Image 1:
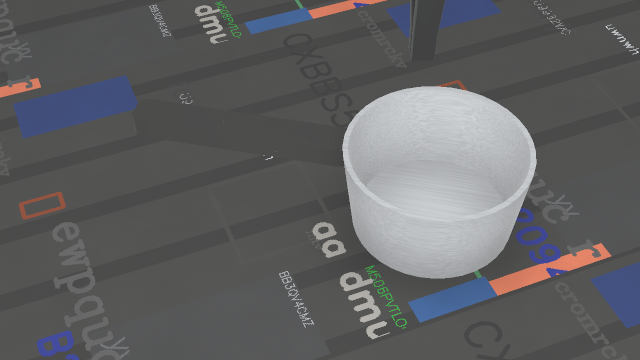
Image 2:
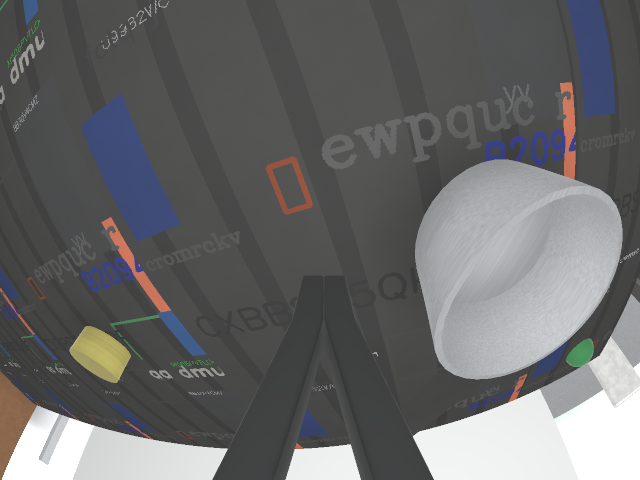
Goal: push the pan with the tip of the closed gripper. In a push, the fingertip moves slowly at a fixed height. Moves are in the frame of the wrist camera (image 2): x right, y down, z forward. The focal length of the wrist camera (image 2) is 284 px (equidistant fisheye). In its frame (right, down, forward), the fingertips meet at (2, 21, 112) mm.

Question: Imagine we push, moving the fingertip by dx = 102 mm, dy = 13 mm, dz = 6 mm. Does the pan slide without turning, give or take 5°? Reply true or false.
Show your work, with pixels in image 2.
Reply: The push goes from (323, 291) to (520, 304).
In image 2, it goes mostly right.
The center of mass is at (500, 276). Projected to the push's height, it's at (522, 306).
The push's line passes through the center of mass.
Pushing right, through the center of mass, slides it with almost no turn.
Answer: true

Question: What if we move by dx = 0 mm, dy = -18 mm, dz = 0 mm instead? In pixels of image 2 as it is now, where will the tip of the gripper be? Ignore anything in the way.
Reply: (323, 246)
